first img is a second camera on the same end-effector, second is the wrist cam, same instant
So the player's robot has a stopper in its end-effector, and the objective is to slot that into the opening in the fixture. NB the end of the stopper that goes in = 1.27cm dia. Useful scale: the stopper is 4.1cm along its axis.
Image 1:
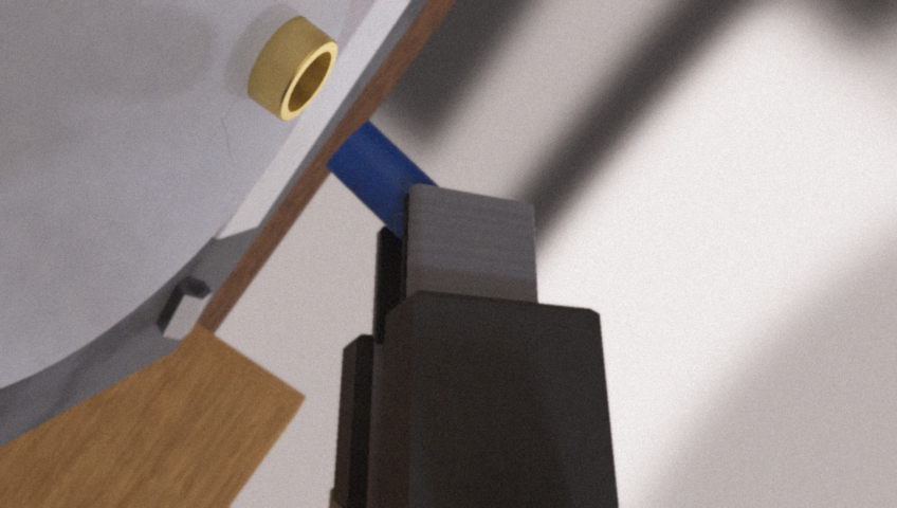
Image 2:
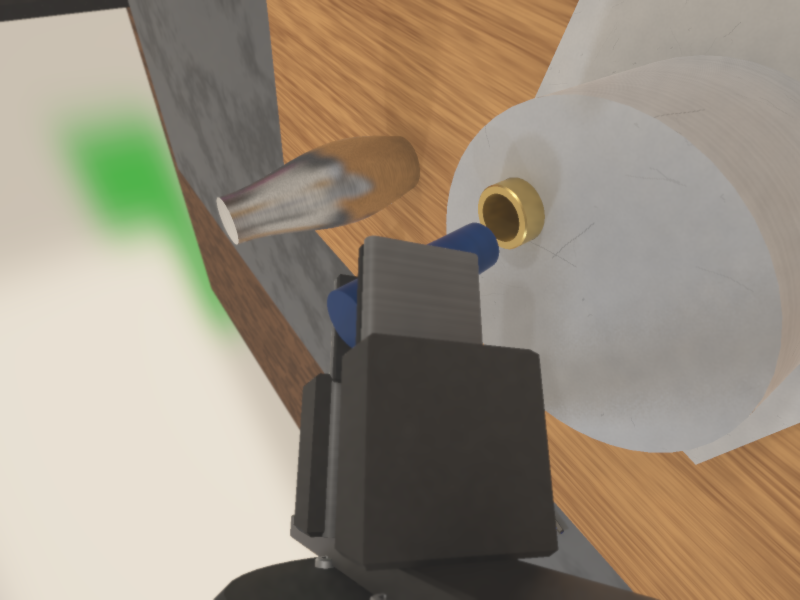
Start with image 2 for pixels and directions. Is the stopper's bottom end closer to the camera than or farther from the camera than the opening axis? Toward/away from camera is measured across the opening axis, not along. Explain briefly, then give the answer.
Image 2: tip at (479, 245), opening at (500, 218)
Image 1: tip at (347, 143), opening at (310, 82)
Let g be the gap along the axis, d the offset away from image 2's camera, and s the offset downward in image 2
s ≈ 4.1 mm
In image 2 it looks 7.1 mm out along the axis: 0.75 g + 0.66 d - 0.01 s = 7.1
In image 1 it looks 11.3 mm out along the axis: 0.96 g - 0.2 d - 0.19 s = 11.3
Solving: g = 12.0 mm, d = -2.8 mm
Answer: closer
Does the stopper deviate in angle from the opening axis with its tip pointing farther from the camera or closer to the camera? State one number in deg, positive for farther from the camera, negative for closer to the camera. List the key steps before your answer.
If it were straight, the stopper would be seen about 52° from end-on
It's seen about 45° from end-on
Its tail end leans 52 - 45 = 7° closer to the camera, so its tip points farther from the camera
Answer: 7
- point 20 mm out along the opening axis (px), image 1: (398, 148)
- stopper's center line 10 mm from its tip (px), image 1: (387, 181)
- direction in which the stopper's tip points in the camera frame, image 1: [-0.71, -0.68, -0.17]
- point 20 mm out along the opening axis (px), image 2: (441, 244)
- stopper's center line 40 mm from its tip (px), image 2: (353, 318)
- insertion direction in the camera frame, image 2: [0.81, -0.39, 0.44]
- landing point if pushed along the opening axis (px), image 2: (513, 229)
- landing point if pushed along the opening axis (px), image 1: (293, 104)
